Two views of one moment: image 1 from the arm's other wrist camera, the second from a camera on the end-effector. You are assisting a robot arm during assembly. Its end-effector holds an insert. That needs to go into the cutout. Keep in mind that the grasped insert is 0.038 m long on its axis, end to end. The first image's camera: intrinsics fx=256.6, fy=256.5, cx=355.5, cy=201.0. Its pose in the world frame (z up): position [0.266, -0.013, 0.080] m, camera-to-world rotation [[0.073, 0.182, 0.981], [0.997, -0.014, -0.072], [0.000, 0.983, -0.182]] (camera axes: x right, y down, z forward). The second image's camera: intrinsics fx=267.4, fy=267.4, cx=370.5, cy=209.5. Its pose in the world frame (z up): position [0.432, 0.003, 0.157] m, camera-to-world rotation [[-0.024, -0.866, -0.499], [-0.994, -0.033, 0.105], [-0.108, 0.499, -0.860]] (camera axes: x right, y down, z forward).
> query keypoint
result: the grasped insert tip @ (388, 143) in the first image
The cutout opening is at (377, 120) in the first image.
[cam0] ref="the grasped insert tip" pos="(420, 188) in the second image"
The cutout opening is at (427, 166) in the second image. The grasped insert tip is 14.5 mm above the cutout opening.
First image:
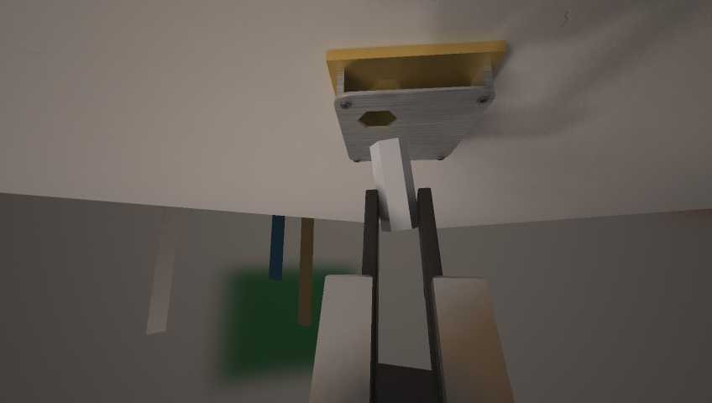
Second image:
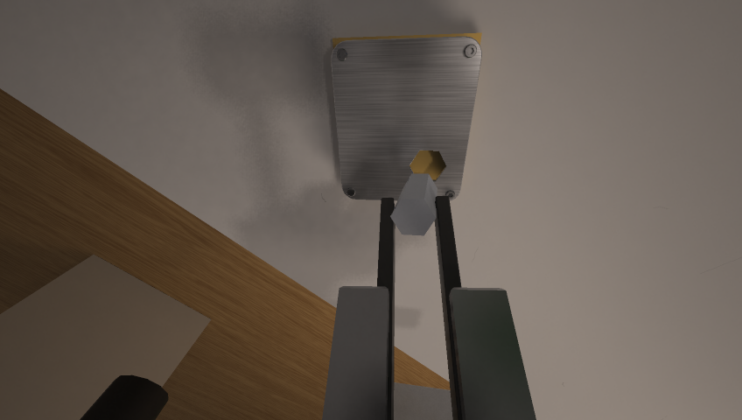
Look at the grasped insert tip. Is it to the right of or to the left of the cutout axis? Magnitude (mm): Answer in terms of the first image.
right, 4.7 mm

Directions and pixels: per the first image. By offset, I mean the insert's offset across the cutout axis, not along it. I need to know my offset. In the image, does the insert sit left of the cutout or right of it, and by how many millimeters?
Right of it, 4.7 mm

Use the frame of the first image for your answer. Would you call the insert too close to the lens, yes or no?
Yes

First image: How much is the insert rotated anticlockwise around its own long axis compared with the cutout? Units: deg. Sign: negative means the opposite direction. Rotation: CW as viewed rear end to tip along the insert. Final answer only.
4

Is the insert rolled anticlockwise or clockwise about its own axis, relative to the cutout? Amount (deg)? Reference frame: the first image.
anticlockwise, 4 deg

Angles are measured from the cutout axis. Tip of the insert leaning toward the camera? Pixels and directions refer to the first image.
Yes
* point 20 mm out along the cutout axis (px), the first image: (378, 160)
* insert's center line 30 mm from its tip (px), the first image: (398, 210)
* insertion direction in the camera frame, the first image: [0.00, -0.98, 0.18]
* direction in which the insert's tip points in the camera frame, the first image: [-0.14, -0.99, 0.05]
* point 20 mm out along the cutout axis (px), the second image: (431, 181)
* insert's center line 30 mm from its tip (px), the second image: (414, 209)
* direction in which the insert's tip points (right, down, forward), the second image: [0.24, -0.36, 0.90]
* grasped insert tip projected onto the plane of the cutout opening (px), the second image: (418, 176)
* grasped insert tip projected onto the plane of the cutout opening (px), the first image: (387, 113)

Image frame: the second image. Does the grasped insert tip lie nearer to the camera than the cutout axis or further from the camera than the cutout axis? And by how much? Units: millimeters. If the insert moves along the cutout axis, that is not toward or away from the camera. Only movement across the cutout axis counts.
further, 5.0 mm

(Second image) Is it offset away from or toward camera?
Away
